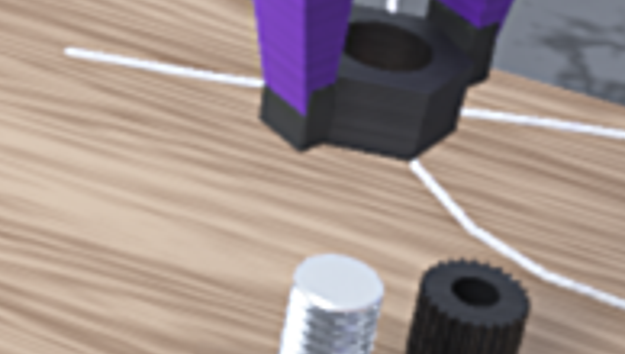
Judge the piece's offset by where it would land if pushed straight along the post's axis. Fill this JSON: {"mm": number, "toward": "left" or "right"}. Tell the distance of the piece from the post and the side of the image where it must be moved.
{"mm": 1, "toward": "right"}
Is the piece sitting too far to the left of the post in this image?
Yes
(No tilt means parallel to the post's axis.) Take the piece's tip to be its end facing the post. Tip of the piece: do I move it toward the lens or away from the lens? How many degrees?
Away from the lens, 3°
